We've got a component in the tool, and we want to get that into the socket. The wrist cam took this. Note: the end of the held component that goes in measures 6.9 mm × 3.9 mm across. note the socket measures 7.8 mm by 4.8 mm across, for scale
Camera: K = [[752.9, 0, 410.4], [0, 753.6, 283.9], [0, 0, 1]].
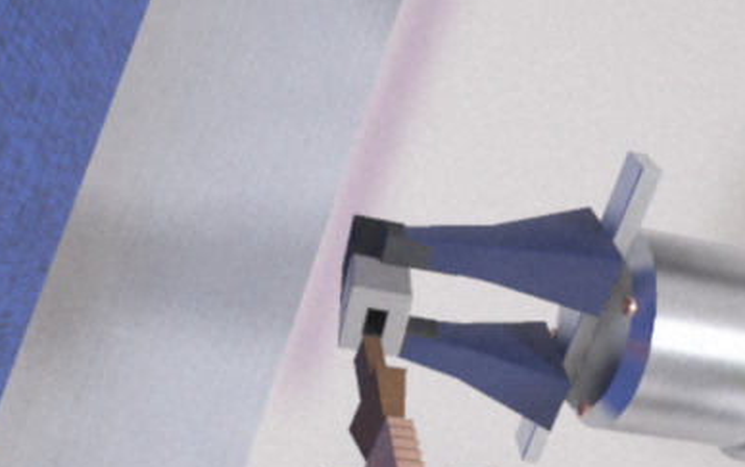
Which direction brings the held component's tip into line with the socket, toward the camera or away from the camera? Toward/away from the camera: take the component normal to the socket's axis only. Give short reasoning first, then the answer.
Leading end at [366, 348], socket at [374, 323]
Gap along the axis ≈ 29.0 mm
Pushed straight in, it lands at [366, 279]
Its miss has a component of 44.2 px toward the camera
Scale that way ≈ 3.44 px/mm
Offset = 44.2 / 3.44 = 12.8 mm
Answer: away

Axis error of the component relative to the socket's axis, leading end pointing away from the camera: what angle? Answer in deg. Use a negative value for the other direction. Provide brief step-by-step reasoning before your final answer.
If it were straight, the component would be seen about 35° from end-on
It's seen about 41° from end-on
Its tail end leans 41 - 35 = 6° away from the camera, so its leading end points toward the camera
Answer: -6

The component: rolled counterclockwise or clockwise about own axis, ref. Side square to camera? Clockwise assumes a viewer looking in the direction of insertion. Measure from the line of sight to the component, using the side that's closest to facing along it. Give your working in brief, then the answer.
Across its leading end, its midline runs from [357, 347] to [375, 350]
Square to the camera, that would run from [357, 350] to [375, 346]
So it's rolled about 26° clockwise
Answer: clockwise

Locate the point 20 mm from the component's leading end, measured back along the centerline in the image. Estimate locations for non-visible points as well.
[379, 417]

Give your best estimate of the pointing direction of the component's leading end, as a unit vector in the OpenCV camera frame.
[-0.17, -0.58, 0.80]
